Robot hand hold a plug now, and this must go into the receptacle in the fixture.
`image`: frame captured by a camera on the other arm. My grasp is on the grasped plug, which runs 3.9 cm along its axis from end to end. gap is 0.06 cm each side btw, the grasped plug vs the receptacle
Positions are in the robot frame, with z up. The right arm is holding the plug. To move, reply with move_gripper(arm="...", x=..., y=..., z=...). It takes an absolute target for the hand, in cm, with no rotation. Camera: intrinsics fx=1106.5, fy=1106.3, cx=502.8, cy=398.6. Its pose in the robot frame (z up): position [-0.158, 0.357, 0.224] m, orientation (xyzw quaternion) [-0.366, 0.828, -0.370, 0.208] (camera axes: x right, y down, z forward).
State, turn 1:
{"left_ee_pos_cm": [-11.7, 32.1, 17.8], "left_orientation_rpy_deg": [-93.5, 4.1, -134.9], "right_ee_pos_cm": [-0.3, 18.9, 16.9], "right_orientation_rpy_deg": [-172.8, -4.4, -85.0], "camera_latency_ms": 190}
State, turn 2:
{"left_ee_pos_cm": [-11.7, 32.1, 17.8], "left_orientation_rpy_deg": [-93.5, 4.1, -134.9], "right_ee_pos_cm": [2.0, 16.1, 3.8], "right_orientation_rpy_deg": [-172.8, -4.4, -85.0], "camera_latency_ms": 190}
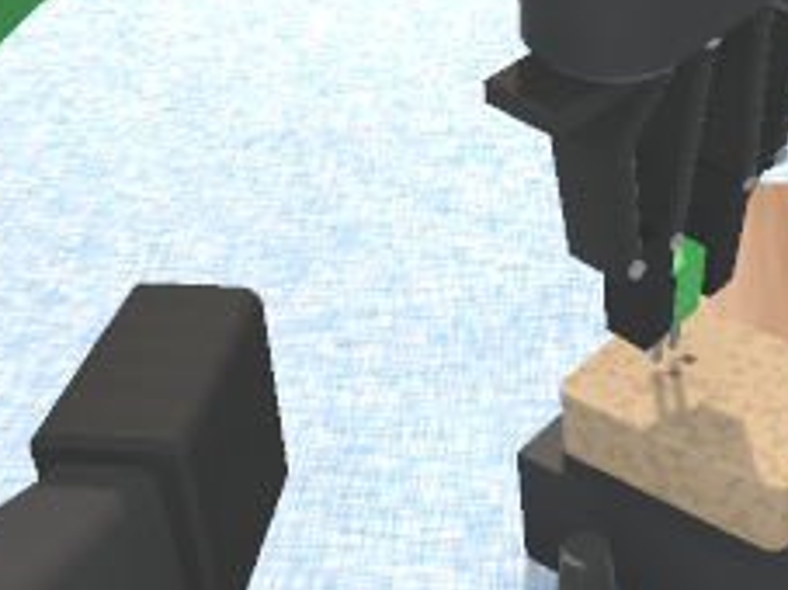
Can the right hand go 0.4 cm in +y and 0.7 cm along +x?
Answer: move_gripper(arm="right", x=2.7, y=16.5, z=3.8)
